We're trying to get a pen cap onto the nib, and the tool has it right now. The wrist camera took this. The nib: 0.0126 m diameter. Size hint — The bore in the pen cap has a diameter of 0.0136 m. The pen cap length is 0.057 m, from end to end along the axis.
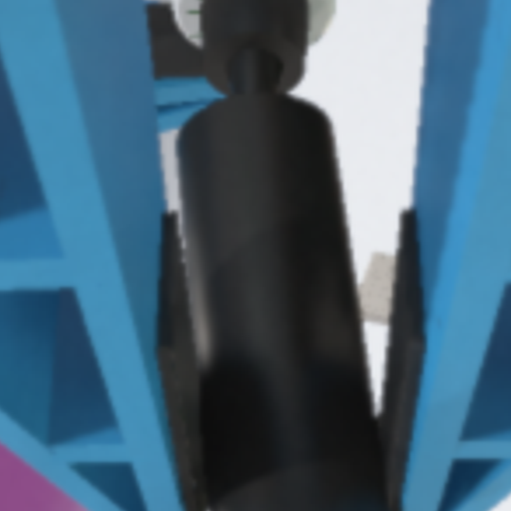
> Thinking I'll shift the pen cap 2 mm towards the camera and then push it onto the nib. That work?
Not yet. That move goes the wrong way. Swing the pen cap's back end 6 degrees left and 6 degrees towards the camera, pivoting on its leading end. Shift the pen cap 2 mm away from the camera. Then slide it straight on.
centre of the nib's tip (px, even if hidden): (253, 108)
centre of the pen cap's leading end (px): (254, 137)
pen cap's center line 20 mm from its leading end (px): (274, 307)
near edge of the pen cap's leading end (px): (255, 89)
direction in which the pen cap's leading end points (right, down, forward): [-0.11, -0.95, 0.30]
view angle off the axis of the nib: 48 degrees

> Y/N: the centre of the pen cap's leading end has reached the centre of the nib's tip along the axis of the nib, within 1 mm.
no
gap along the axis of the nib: 6 mm
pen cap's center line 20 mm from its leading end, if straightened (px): (253, 297)
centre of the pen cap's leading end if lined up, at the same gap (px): (253, 149)
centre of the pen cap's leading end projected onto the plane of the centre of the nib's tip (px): (254, 96)
